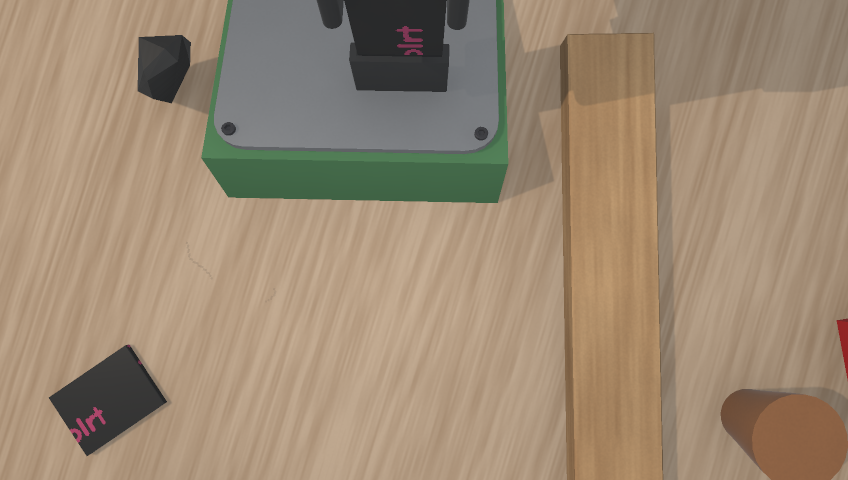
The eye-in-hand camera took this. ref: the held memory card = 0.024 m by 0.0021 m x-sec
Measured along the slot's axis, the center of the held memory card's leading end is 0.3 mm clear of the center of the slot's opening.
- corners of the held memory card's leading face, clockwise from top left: [357, 47], [442, 48], [442, 55], [357, 54]
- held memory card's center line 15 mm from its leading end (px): [397, 17]
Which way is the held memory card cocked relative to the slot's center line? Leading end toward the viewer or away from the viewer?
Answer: away
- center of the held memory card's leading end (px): [400, 51]
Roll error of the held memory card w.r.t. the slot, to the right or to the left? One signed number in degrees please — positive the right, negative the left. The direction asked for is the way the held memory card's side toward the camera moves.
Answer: 0.9
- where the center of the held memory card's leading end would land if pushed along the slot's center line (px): [400, 52]
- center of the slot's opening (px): [399, 52]
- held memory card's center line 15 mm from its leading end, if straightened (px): [396, 11]
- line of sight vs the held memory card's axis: 32.0°
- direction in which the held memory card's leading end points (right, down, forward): [0.00, 0.15, 0.99]
